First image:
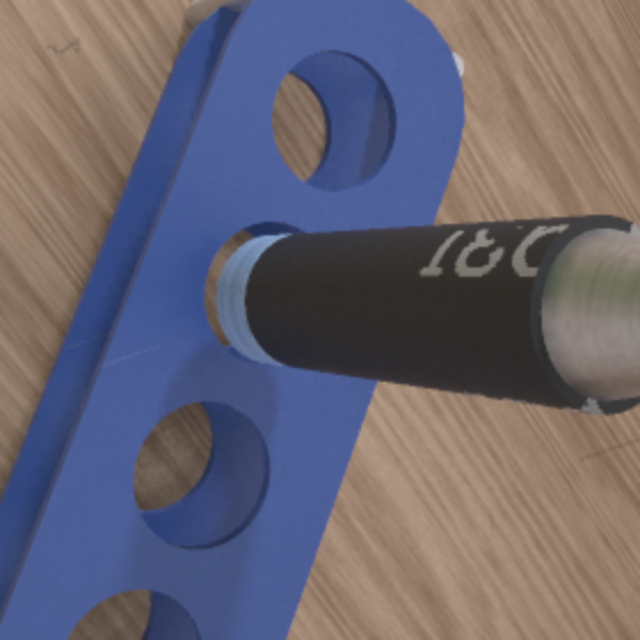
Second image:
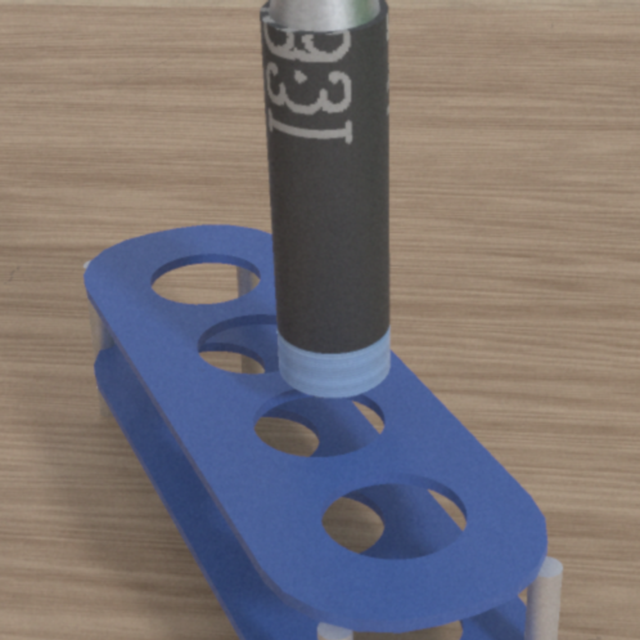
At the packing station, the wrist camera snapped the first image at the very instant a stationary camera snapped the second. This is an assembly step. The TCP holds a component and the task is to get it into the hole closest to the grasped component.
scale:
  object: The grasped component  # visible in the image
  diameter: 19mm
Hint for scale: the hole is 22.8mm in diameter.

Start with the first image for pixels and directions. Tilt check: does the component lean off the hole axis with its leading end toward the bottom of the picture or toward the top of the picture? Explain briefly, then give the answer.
Leading end at (270, 299)
50 mm back along its center line: (503, 309)
If it were straight, that would be at (479, 333)
The difference has a component of 27.9 px toward the top of the picture
At about 9.46 px/mm, that's 27.9 / 9.46 = 2.9 mm
Its tail end leans asin(2.9 / 50) = 3° that way, so its leading end points toward the bottom of the picture
Answer: Down

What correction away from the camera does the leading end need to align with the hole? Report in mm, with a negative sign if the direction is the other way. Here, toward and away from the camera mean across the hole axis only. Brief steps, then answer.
The first image: leading end at (270, 299), hole at (271, 294)
The second image: leading end at (334, 369), hole at (318, 420)
Let g be the gap along the axis, d the offset away from the first image's camera, and s the offset downward in the first image
s ≈ 0.8 mm
In the first image it looks 0.0 mm out along the axis: 0.44 g + 0.9 d = 0.0
In the second image it looks 8.6 mm out along the axis: 0.84 g - 0.31 d + 0.44 s = 8.6
Solving: g = 8.3 mm, d = -4.1 mm
Answer: 4.1

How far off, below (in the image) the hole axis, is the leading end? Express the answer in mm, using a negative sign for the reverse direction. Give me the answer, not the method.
0.8

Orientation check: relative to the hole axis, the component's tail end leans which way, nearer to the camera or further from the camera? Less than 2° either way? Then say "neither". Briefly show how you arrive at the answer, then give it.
Leading end at (270, 299)
50 mm back along its center line: (503, 309)
If it were straight, that would be at (479, 333)
The difference has a component of 21.4 px further from the camera
At about 7.81 px/mm, that's 21.4 / 7.81 = 2.7 mm
Its tail end leans asin(2.7 / 50) = 3° that way, so its leading end points nearer to the camera
Answer: Further
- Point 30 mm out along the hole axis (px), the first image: (372, 309)
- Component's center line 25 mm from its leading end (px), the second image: (331, 242)
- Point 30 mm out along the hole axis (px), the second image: (314, 263)
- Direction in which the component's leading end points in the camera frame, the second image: [0.04, 0.83, 0.56]
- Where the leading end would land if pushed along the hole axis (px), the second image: (335, 410)
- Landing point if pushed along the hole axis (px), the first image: (246, 295)
